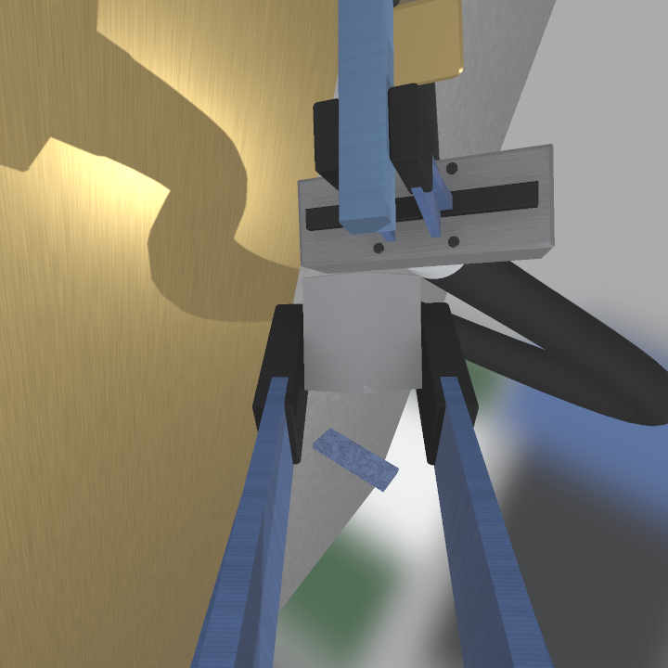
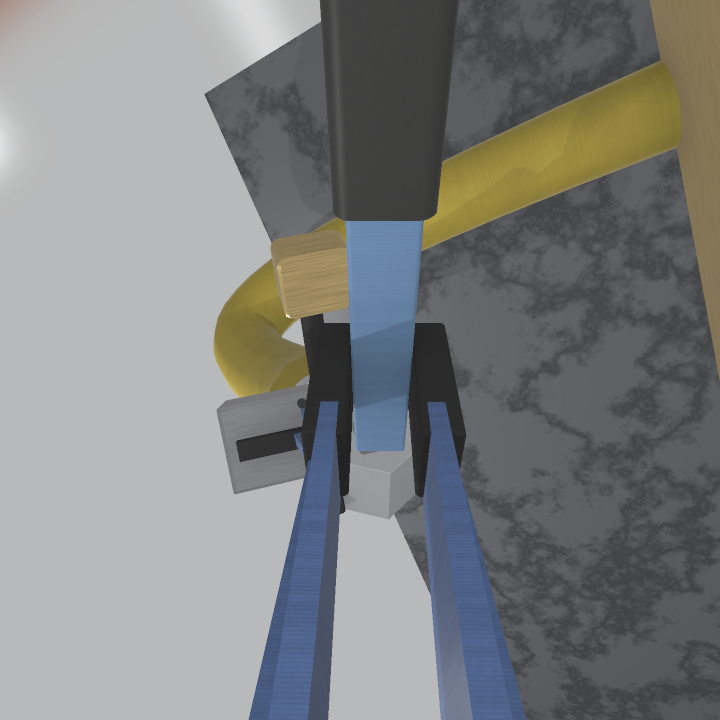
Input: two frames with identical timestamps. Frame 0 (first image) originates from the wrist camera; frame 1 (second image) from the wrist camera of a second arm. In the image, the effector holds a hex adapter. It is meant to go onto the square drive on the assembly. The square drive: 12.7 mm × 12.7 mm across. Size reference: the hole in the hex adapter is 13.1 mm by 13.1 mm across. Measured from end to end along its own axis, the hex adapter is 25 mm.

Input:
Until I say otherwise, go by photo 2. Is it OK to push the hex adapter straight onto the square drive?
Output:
Not yet. Swing the hex adapter's rear end 3° away from the camera, pivoting on its leading end. Twist it 16° counterclockwise, as seen from its rear end. Move the hex adapter 1 mm right and 11 mm toward the camera. Then push it straight on.
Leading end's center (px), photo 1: x=360, y=280
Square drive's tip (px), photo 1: x=368, y=225
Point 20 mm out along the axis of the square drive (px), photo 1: x=368, y=301
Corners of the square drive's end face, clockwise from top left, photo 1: x=338, y=221, x=387, y=215, x=396, y=230, x=351, y=234
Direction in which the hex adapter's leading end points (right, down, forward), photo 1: [-0.02, -1.00, 0.01]
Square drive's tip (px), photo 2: x=379, y=431
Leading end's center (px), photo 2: x=375, y=433
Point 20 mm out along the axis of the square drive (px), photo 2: x=378, y=472
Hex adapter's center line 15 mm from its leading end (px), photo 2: x=375, y=463
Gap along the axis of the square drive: 17 mm
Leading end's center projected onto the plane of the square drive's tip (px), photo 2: x=376, y=398
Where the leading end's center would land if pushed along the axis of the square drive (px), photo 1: x=359, y=211
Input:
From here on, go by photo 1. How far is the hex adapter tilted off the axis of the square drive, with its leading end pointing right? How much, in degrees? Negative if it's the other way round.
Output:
-1
